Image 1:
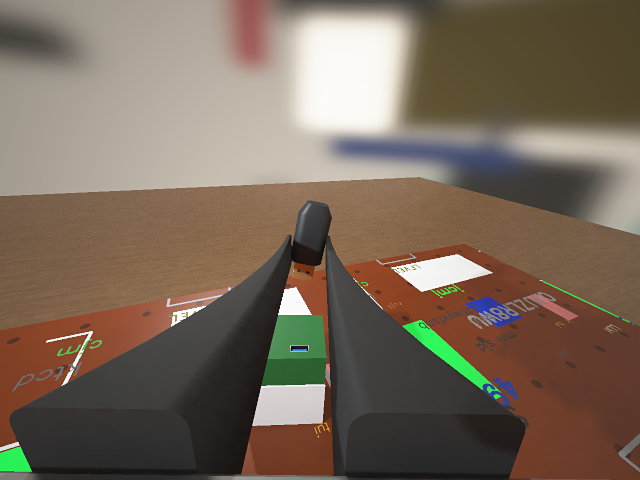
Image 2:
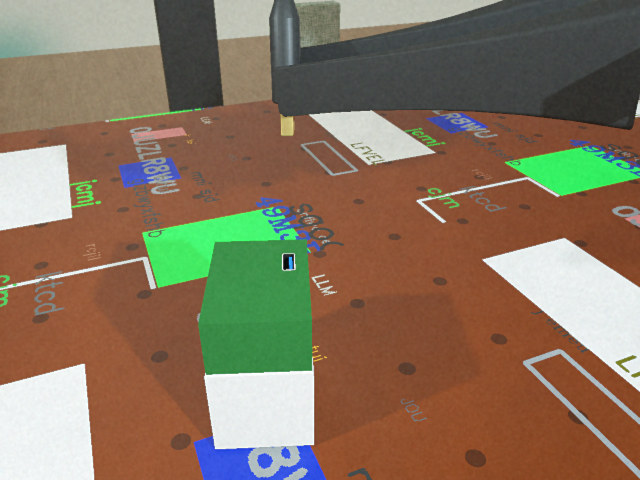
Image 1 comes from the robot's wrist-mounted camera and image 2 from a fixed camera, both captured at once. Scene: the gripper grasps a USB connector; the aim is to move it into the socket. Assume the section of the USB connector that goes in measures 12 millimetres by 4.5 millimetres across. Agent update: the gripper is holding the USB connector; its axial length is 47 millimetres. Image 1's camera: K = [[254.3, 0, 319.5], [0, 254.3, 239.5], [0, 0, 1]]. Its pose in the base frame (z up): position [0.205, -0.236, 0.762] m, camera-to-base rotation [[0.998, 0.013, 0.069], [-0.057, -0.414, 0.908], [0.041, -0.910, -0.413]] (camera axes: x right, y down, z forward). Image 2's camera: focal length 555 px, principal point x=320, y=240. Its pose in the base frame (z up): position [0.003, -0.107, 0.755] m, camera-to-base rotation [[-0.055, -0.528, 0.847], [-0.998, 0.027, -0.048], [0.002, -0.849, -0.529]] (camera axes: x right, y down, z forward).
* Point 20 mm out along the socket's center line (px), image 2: x=287, y=222
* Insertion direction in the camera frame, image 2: [0.00, 0.85, 0.53]
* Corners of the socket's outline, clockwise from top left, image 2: x=283, y=254, x=293, y=253, x=294, y=269, x=283, y=269
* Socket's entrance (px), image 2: x=288, y=261
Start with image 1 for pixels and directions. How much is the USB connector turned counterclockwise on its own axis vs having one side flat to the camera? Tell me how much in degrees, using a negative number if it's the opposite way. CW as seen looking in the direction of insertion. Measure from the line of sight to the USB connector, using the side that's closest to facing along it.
3
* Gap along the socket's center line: 59.1 mm
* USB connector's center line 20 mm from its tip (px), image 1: x=308, y=248
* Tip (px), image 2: x=288, y=132
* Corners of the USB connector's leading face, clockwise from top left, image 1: x=292, y=274, x=311, y=277, x=311, y=281, x=291, y=278
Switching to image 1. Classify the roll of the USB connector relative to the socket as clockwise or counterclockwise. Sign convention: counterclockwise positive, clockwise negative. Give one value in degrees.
-4
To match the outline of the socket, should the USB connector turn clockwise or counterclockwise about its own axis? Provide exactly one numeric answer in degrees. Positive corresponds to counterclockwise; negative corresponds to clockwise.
4
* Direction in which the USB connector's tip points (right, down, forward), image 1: [-0.21, 0.90, 0.39]
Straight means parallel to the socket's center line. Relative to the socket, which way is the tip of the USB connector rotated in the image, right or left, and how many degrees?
Left, 10 degrees
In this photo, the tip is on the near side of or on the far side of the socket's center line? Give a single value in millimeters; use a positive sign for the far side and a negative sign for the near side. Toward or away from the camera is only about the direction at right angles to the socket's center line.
-1.4
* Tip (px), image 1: x=301, y=277
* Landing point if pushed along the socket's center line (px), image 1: x=300, y=349
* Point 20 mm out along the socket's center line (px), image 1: x=299, y=326
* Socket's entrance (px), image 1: x=299, y=348
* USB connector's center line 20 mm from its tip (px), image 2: x=286, y=78
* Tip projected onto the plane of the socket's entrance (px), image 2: x=291, y=260
